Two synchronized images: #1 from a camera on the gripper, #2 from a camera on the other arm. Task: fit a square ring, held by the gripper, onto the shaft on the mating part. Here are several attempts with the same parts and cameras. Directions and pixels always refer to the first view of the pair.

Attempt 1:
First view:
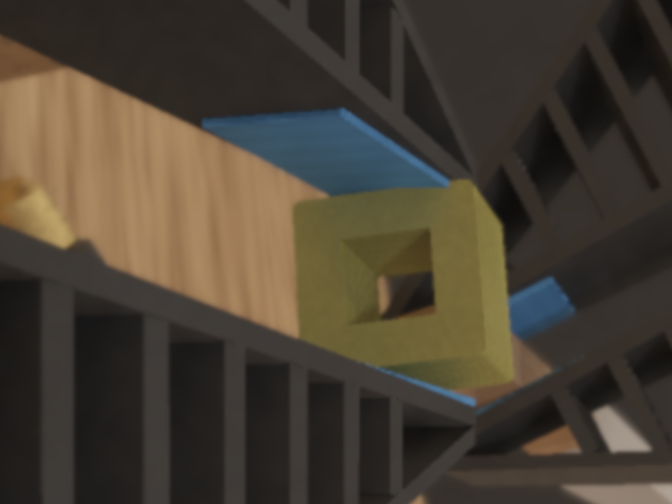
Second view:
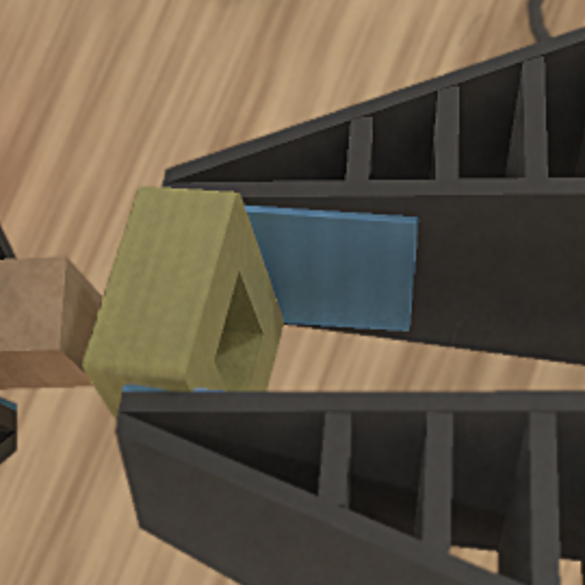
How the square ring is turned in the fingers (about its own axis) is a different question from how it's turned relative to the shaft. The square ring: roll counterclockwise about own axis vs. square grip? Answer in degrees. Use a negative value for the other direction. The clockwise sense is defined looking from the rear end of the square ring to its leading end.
8

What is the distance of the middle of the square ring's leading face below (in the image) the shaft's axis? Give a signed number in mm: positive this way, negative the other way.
-1.4

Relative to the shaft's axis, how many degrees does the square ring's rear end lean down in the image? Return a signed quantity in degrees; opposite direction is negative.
-7

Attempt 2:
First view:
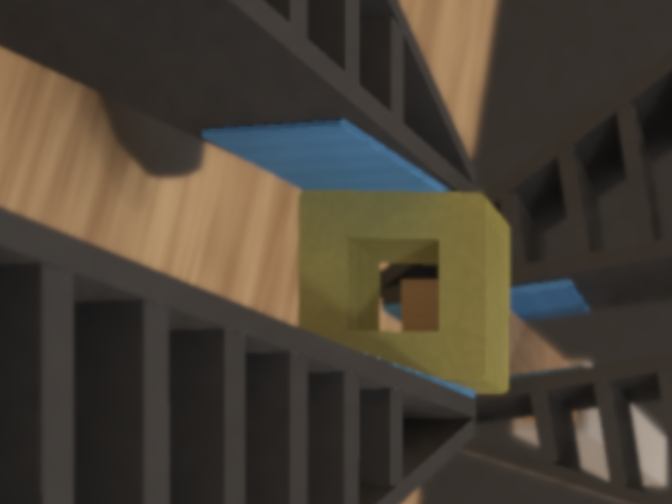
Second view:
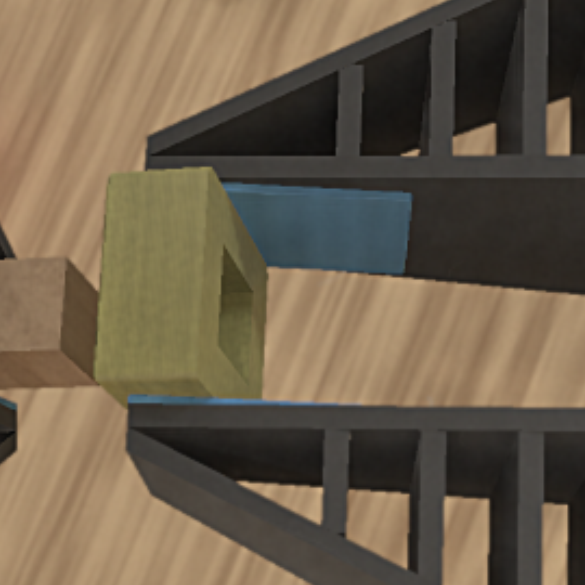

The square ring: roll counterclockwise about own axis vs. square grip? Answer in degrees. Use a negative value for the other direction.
0

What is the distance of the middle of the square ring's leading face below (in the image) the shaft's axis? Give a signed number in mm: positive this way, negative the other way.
0.0

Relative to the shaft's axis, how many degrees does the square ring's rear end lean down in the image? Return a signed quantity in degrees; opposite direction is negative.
0

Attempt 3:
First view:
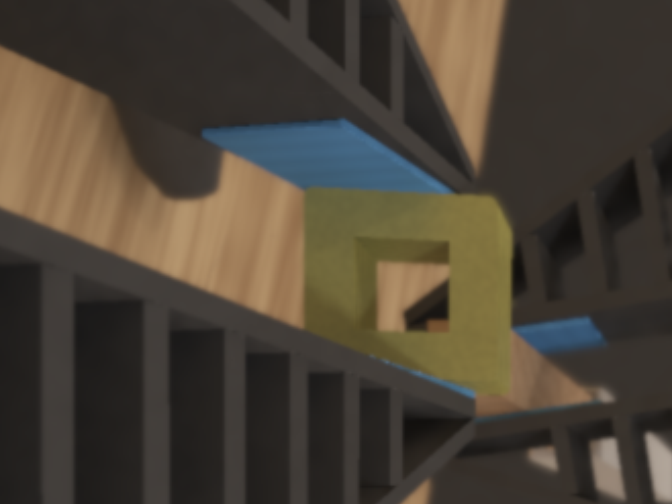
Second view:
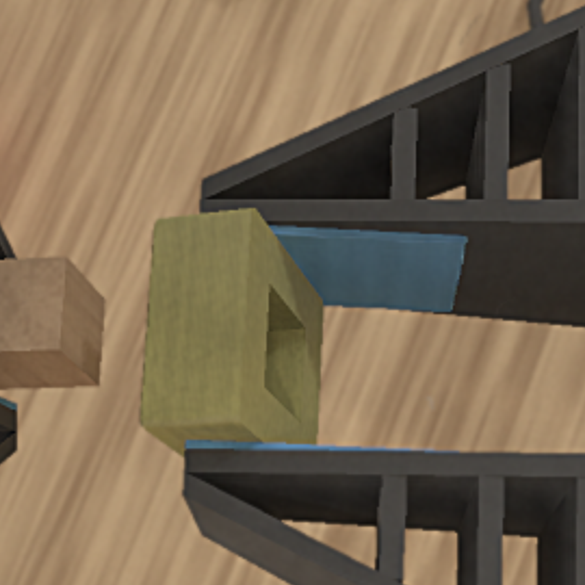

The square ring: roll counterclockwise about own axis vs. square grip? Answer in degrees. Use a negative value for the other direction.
0

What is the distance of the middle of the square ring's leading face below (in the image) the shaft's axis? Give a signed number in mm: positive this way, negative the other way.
-3.1

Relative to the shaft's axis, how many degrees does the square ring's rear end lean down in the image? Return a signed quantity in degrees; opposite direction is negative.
0

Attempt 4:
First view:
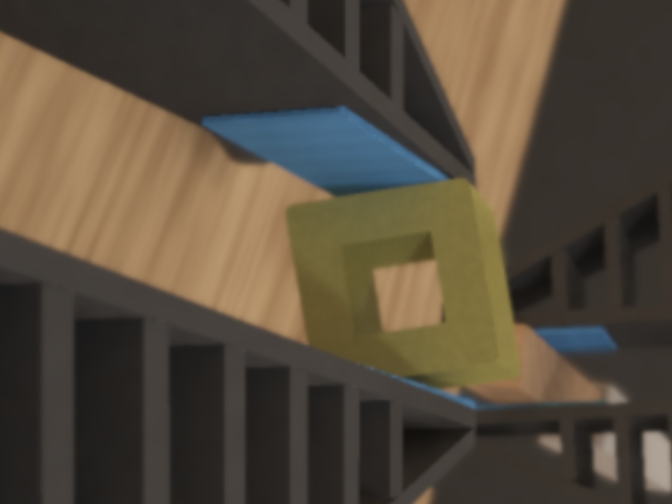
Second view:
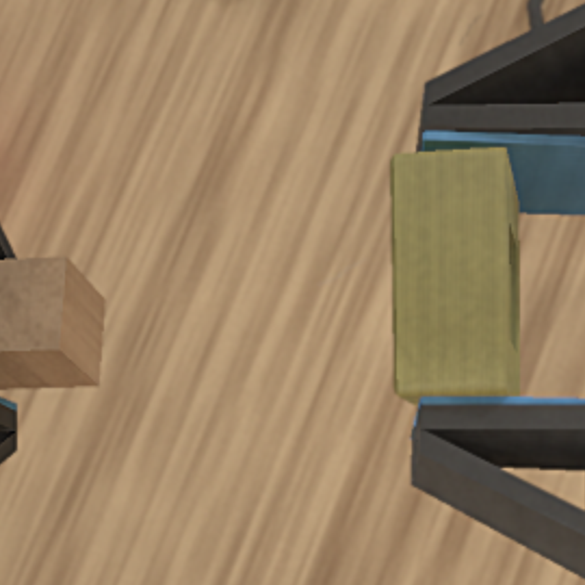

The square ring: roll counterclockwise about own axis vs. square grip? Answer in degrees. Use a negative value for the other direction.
10

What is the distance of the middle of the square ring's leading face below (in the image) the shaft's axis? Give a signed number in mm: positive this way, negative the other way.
0.8

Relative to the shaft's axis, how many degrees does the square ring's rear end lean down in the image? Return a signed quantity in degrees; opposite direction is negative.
0

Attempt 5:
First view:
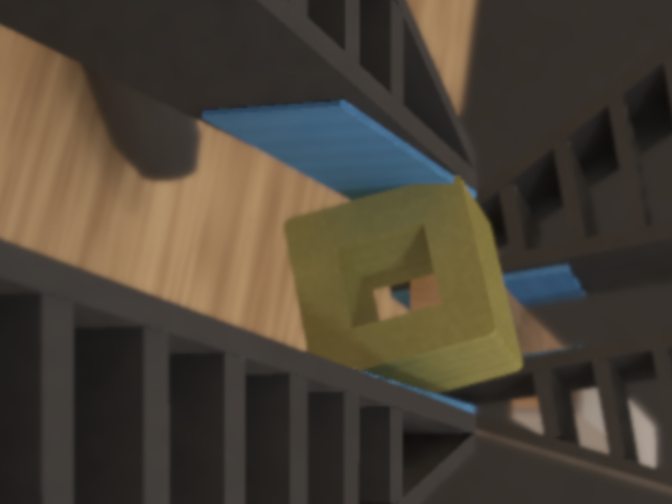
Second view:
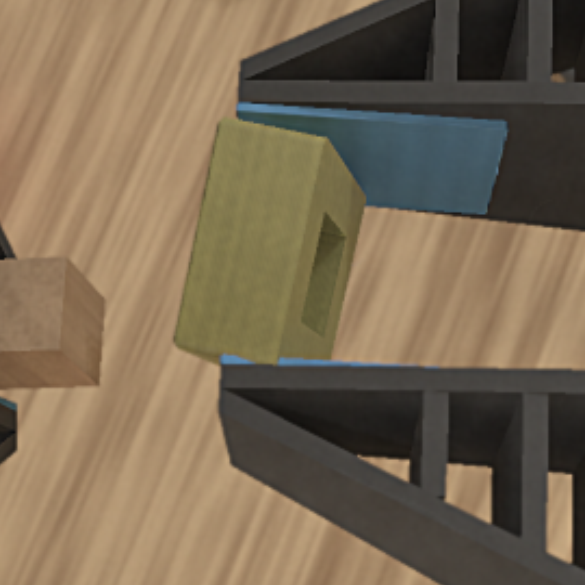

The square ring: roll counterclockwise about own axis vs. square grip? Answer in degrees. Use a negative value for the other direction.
17

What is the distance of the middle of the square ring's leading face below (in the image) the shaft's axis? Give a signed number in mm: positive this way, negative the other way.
4.3

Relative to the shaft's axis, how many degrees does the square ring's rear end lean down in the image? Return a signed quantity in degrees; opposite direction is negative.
-14
